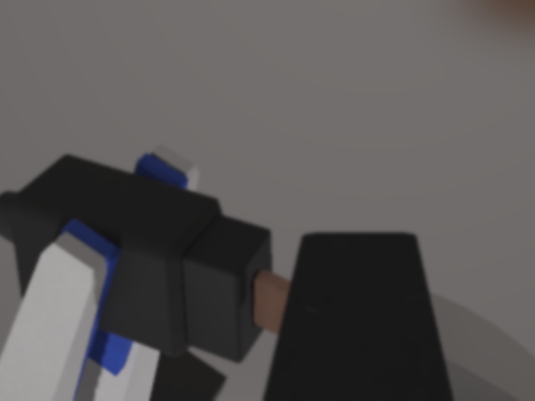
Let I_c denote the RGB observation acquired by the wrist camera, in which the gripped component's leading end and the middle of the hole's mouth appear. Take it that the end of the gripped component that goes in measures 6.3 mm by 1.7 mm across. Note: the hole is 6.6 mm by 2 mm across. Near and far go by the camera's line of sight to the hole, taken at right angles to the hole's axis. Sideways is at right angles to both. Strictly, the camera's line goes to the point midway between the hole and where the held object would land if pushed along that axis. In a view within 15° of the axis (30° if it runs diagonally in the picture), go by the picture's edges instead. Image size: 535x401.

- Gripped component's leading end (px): [259, 296]
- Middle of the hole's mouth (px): [257, 296]
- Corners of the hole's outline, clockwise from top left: [261, 266], [262, 313], [253, 326], [252, 278]
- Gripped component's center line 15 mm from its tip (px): [381, 355]
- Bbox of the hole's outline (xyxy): [252, 266, 262, 326]
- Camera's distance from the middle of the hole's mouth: 10.6 cm
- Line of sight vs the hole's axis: 68.6°
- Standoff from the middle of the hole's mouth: 1.4 mm
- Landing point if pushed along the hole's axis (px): [247, 292]
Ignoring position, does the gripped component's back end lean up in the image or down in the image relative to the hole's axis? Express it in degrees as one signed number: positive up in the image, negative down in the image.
-5.9
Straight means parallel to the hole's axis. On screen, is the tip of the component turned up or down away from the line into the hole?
up
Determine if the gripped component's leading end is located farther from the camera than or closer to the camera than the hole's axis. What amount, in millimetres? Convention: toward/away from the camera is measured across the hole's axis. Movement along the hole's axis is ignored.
3.0 mm closer
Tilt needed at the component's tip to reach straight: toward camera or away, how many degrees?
Toward, 6.0°
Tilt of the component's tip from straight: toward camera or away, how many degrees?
Away, 6.0°
